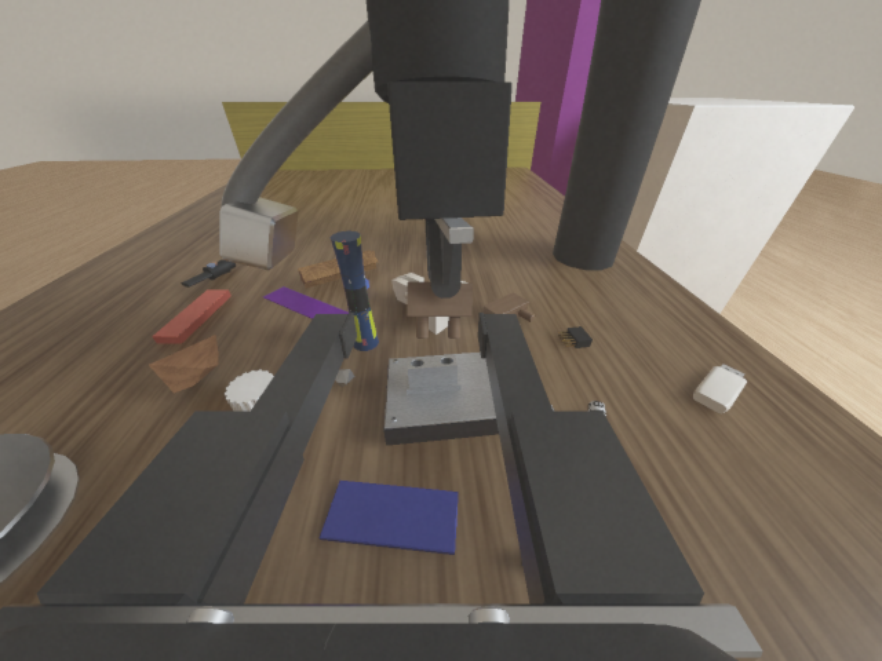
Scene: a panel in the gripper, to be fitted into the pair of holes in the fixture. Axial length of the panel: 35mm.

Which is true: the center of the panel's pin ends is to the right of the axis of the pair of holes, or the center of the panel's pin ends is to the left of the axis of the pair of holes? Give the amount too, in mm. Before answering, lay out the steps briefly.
Leading end at (438, 338), pair of holes at (432, 361)
Gap along the axis ≈ 21.2 mm
Pushed straight in, it lands at (439, 366)
Its miss has a component of 6.8 px right
Scale that way ≈ 1.5 px/mm
Offset = 6.8 / 1.5 = 4.5 mm
Answer: Right, 4.5 mm
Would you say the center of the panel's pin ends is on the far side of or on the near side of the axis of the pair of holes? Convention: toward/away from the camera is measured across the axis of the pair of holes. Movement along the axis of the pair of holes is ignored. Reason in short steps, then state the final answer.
Leading end at (438, 338), pair of holes at (432, 361)
Gap along the axis ≈ 21.2 mm
Pushed straight in, it lands at (439, 366)
Its miss has a component of 4.8 px to the near side
Scale that way ≈ 0.83 px/mm
Offset = 4.8 / 0.83 = 5.8 mm
Answer: Near side
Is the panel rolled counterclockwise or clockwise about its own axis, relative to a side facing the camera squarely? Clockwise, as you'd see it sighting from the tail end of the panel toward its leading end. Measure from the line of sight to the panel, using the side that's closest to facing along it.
Counterclockwise
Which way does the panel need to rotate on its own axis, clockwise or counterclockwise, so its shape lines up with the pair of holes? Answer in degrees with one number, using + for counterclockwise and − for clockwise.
-1
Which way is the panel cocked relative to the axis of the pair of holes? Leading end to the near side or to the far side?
Near side
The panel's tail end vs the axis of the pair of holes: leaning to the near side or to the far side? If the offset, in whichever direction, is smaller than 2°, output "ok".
Far side
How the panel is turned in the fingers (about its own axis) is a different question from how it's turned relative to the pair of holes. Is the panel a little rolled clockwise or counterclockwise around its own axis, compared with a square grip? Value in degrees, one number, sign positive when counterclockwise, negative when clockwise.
-1
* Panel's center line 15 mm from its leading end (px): (438, 314)
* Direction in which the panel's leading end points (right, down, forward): [-0.02, 0.99, 0.13]
